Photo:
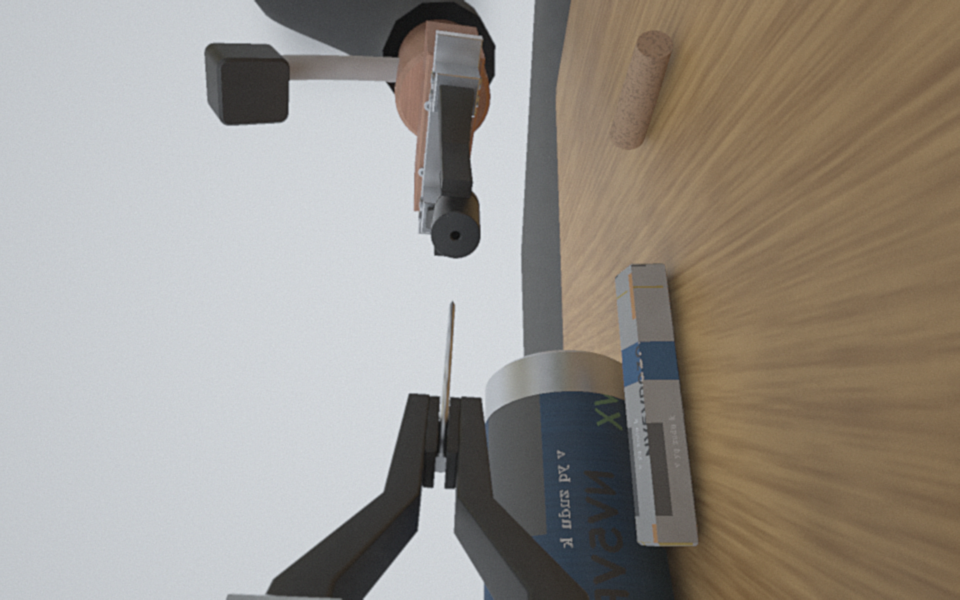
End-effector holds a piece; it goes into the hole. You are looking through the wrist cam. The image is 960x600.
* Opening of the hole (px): (455, 236)
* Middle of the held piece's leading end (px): (452, 300)
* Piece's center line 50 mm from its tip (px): (445, 402)
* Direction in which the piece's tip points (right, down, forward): [0.00, -0.49, 0.87]
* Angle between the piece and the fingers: 1°
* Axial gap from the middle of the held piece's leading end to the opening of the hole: 33.5 mm
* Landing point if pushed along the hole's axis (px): (455, 258)

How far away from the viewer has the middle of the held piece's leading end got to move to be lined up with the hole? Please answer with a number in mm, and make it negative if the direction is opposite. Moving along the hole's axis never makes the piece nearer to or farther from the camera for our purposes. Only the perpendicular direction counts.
-8.8

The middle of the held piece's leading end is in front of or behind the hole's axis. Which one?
Behind

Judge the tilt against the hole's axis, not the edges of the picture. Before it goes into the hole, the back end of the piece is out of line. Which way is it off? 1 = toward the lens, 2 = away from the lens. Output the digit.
2

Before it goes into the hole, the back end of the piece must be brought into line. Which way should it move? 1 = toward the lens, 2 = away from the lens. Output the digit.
1

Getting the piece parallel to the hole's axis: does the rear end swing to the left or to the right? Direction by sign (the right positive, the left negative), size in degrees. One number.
0
